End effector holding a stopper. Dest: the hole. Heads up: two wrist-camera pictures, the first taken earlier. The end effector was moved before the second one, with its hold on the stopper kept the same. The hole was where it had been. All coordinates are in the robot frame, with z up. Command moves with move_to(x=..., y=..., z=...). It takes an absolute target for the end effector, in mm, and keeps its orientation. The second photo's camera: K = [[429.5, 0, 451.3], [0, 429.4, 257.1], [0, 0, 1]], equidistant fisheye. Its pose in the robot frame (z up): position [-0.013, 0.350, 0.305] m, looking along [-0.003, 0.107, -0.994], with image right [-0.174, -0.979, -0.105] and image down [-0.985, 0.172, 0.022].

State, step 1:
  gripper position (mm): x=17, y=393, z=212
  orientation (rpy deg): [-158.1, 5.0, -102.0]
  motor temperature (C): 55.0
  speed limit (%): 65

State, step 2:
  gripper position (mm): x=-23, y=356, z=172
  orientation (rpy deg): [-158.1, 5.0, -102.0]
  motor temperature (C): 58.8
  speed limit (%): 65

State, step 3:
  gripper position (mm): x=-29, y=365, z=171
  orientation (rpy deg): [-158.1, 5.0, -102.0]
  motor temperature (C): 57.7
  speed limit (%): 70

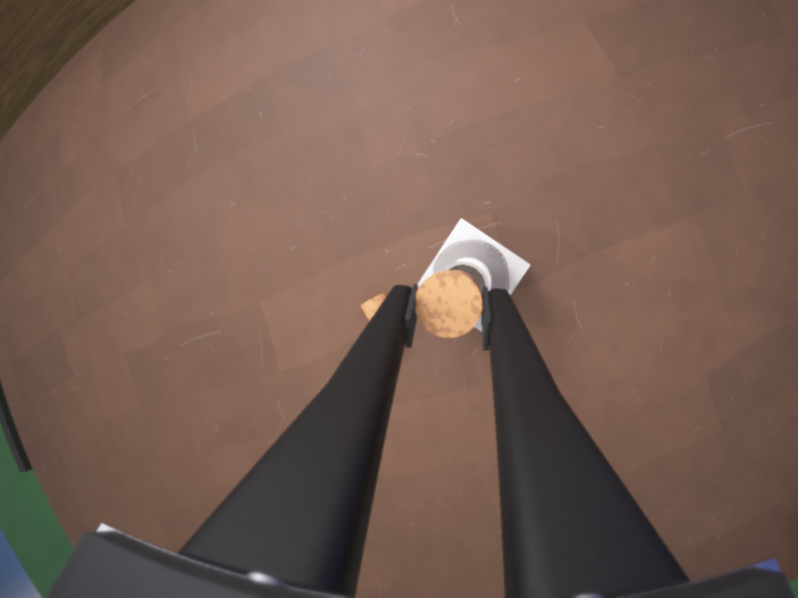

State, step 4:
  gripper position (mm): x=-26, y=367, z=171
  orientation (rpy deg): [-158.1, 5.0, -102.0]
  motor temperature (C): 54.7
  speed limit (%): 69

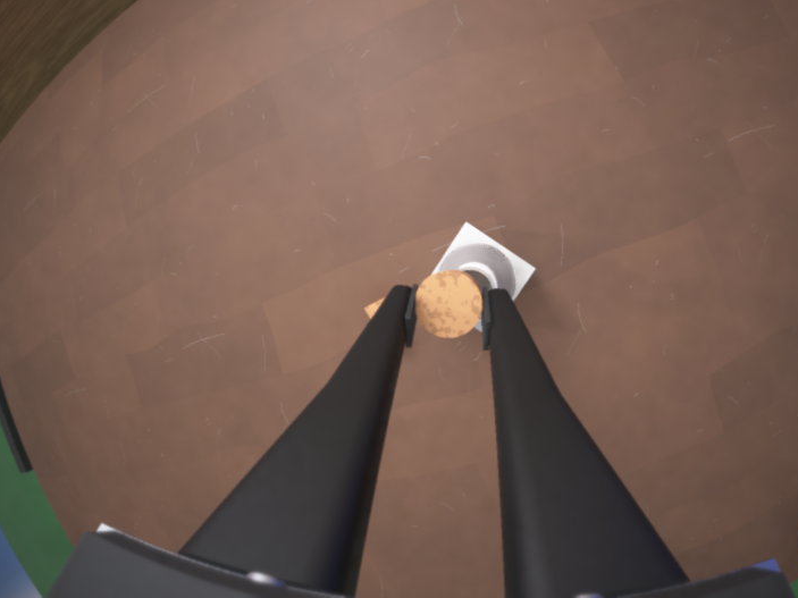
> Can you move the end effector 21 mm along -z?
move_to(x=-26, y=367, z=150)
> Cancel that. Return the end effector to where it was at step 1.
move_to(x=17, y=393, z=212)
